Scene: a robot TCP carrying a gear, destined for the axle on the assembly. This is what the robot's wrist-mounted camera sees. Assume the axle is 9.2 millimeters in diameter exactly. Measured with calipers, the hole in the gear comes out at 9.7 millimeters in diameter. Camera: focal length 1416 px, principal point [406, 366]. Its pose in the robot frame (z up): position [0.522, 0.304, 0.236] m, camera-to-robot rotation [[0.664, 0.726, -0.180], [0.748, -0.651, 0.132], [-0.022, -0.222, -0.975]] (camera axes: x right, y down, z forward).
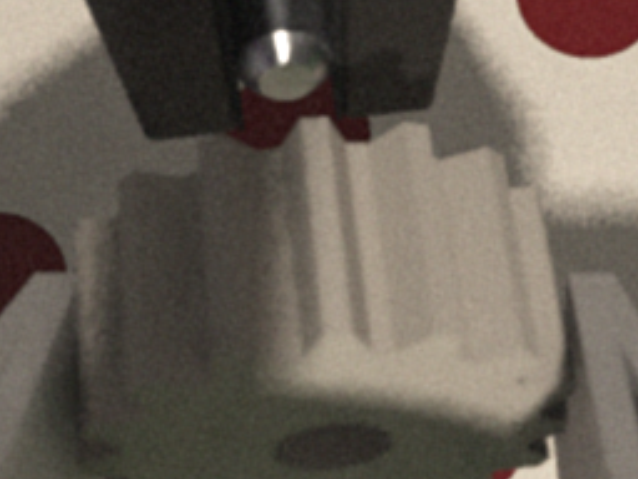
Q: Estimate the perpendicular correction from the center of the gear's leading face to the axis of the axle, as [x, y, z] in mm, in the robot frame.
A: [0.4, -0.3, -1.8]
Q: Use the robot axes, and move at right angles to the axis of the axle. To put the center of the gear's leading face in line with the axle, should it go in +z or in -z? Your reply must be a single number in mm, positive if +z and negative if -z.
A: -2
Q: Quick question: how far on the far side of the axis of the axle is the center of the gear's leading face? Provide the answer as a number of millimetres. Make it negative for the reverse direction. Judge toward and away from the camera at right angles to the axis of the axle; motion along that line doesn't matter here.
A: -2
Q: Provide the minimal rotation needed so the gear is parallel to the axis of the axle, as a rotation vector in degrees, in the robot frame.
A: [-2, -2, 2]
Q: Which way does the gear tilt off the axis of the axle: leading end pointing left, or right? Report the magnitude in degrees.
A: right, 2°
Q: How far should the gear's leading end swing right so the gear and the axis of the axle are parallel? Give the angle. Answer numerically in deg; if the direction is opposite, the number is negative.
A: -2
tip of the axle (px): [287, 82]
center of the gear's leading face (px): [312, 256]
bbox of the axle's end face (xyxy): [259, 63, 315, 100]
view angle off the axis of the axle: 51°
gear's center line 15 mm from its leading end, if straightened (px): [334, 414]
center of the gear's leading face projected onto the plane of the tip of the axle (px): [285, 68]
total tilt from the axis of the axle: 3°
